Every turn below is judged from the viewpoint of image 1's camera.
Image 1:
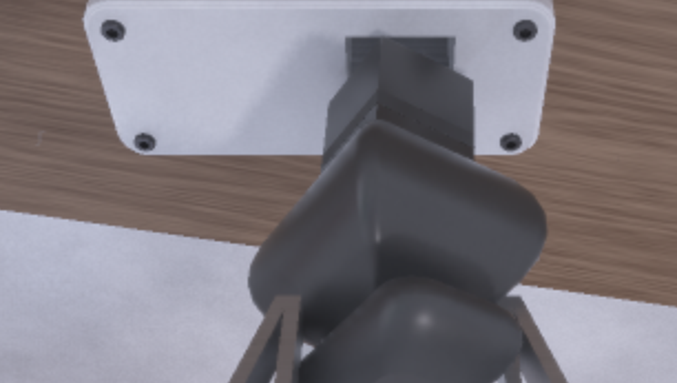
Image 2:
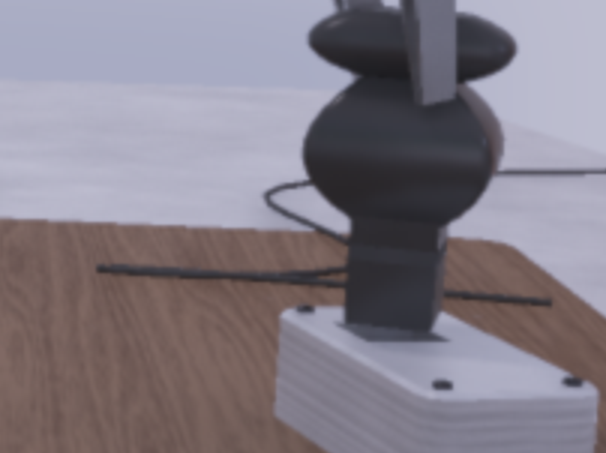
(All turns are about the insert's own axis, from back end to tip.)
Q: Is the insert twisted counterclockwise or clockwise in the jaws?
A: clockwise
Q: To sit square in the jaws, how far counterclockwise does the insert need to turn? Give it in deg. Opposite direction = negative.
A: 32
